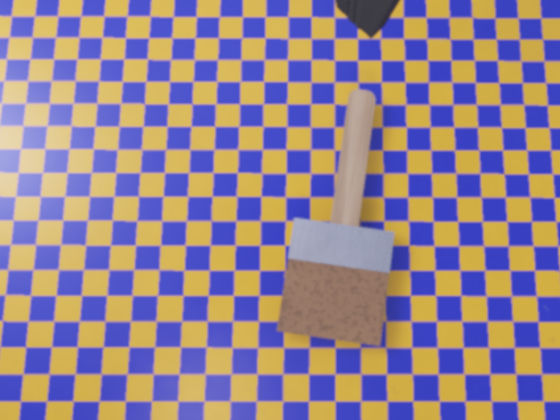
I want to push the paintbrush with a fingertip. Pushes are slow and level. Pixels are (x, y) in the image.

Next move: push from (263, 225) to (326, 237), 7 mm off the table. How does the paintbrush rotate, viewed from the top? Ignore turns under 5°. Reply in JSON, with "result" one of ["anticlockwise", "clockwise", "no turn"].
{"result": "no turn"}
